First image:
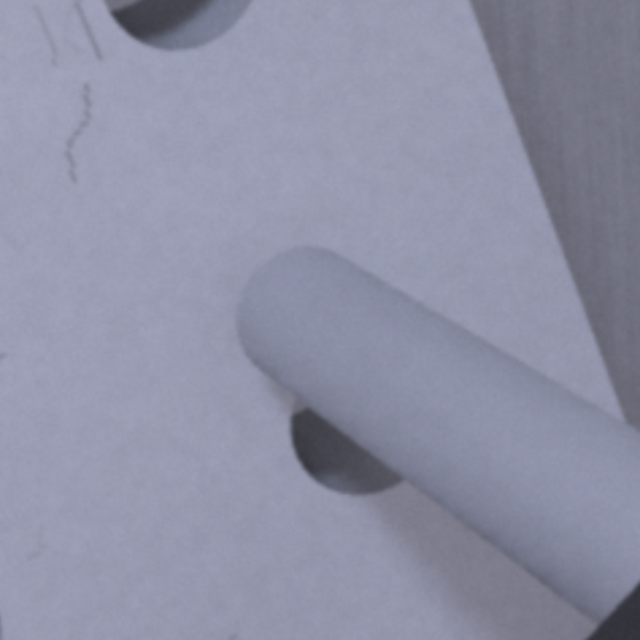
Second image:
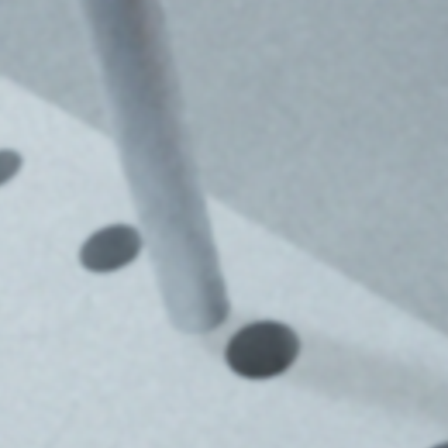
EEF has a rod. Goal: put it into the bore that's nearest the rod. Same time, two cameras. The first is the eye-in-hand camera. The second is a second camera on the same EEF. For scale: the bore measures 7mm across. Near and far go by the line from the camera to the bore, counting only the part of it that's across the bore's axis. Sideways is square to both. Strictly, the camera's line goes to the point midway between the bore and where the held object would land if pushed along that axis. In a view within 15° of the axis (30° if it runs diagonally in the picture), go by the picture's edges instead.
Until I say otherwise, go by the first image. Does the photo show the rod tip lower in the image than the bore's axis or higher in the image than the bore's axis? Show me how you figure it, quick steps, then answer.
Leading end at (299, 312), bore at (365, 419)
Gap along the axis ≈ 1.7 mm
Pushed straight in, it lands at (287, 303)
Its miss has a component of 120.1 px up in the image
Scale that way ≈ 22.17 px/mm
Offset = 120.1 / 22.17 = 5.4 mm
Final answer: higher
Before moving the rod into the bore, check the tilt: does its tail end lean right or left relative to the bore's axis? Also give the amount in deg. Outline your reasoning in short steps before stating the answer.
Leading end at (299, 312)
30 mm back along its center line: (596, 510)
If it were straight, that would be at (572, 512)
The difference has a component of 23.8 px right
At about 28.6 px/mm, that's 23.8 / 28.6 = 0.8 mm
Its tail end leans asin(0.8 / 30) = 2° that way, so its leading end points left
Final answer: 2 degrees right
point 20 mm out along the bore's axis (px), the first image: (537, 555)
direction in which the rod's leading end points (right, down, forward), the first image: [-0.20, -0.32, 0.92]
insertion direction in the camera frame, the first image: [-0.17, -0.33, 0.93]
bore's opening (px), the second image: (262, 349)
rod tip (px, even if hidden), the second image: (199, 312)
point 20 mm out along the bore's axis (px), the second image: (218, 185)
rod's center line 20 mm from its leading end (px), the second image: (153, 144)
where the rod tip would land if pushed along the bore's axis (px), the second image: (203, 325)
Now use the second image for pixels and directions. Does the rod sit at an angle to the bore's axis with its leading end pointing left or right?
left
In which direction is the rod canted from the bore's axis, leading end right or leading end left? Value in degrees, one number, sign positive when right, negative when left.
-2
